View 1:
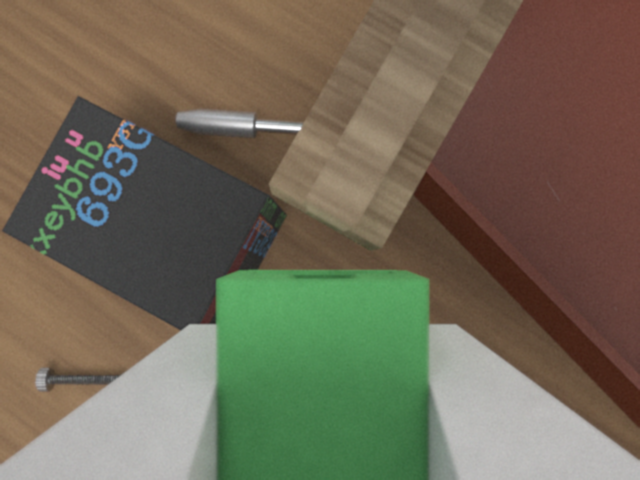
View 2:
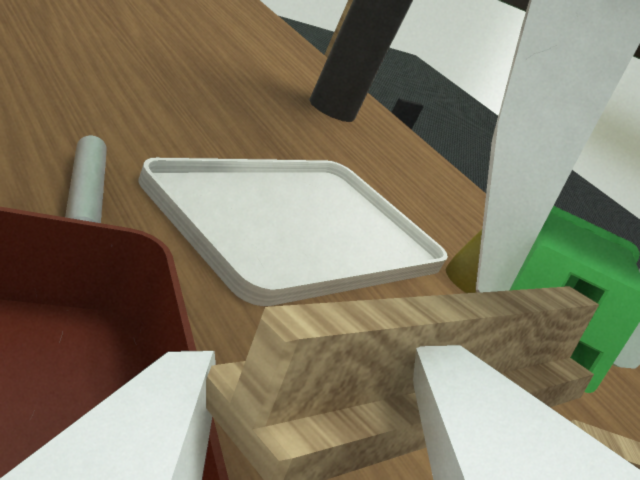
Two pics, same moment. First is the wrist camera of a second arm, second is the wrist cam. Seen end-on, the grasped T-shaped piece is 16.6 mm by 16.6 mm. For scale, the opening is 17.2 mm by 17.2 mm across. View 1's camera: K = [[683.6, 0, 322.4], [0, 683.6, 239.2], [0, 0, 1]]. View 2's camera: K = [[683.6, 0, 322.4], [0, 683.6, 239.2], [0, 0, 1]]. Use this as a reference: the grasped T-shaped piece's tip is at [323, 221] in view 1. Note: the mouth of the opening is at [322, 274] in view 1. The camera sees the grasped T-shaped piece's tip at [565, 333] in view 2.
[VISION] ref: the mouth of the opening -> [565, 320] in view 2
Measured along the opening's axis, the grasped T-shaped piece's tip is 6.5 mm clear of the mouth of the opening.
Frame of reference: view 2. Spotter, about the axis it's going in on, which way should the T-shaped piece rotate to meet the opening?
Clockwise

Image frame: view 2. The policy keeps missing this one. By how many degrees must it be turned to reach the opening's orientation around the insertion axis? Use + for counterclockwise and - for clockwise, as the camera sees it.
-2°

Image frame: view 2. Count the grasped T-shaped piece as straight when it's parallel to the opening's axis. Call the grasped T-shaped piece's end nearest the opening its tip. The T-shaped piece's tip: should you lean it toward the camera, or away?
toward

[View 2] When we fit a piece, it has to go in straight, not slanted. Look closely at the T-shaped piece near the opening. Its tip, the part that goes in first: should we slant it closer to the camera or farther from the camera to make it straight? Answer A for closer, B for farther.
A

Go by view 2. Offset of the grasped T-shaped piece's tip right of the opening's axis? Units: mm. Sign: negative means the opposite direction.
-0.2

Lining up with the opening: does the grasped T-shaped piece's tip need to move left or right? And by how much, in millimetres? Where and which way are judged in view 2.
Right, 0.2 mm

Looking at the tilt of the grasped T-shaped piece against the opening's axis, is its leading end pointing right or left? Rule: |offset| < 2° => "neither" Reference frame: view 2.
Right

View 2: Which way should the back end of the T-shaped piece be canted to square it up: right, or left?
It should be canted right.
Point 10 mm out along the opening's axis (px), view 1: [322, 193]
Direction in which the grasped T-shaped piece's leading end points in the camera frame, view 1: [-0.50, 0.87, -0.01]
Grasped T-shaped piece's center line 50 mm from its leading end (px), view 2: [393, 362]
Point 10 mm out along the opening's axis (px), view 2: [566, 339]
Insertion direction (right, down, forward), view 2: [0.32, -0.23, 0.92]
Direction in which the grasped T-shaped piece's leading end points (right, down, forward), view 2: [0.71, 0.02, 0.70]
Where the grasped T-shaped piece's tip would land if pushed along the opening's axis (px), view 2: [565, 321]
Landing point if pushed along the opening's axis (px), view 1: [323, 274]
